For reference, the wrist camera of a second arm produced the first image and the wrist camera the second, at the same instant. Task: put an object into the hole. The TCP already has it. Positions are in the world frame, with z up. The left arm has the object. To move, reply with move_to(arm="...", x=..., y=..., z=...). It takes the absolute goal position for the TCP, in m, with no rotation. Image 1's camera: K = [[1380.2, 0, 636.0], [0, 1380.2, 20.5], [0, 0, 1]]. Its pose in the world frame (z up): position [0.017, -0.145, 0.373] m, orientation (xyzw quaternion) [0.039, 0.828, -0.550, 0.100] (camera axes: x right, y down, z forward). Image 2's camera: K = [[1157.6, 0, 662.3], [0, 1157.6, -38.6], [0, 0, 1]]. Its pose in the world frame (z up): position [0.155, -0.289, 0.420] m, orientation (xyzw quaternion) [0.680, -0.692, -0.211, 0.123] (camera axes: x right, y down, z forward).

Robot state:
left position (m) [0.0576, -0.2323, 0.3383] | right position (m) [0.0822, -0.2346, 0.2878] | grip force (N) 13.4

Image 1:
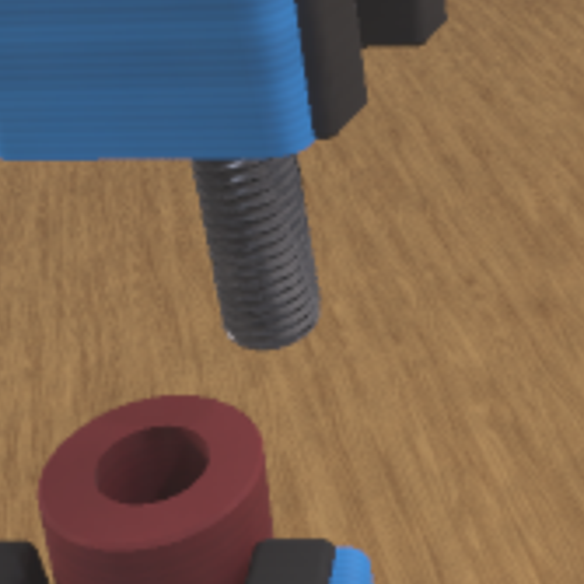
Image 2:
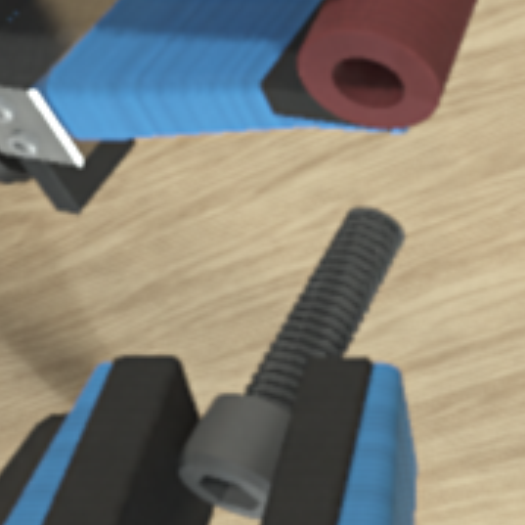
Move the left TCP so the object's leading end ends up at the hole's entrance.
move_to(arm="left", x=0.0710, y=-0.2297, z=0.3277)
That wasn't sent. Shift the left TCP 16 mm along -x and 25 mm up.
move_to(arm="left", x=0.0416, y=-0.2323, z=0.3633)
